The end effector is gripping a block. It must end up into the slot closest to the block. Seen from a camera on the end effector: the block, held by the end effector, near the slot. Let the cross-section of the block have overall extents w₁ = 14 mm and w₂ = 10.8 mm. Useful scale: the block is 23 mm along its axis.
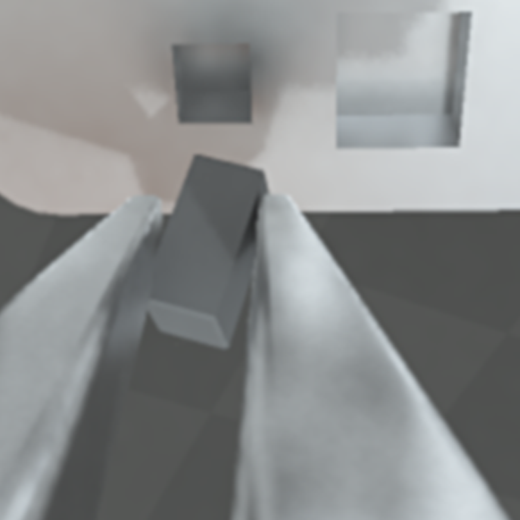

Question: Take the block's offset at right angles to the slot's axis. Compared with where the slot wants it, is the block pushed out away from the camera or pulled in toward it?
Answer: Pushed out
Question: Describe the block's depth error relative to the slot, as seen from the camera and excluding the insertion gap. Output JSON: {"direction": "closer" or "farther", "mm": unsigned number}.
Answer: {"direction": "farther", "mm": 6.2}
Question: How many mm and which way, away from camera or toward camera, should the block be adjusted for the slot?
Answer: 6.2 mm toward the camera.
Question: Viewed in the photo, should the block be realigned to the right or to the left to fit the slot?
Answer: Left
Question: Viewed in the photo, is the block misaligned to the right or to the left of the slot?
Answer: Right
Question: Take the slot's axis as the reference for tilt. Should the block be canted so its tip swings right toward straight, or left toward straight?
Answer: Left
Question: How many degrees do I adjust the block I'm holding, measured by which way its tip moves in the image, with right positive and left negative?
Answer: -14°
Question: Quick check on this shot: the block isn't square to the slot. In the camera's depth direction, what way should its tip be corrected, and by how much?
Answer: Away from the camera, 29°
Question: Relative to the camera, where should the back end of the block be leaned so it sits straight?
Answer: Toward the camera
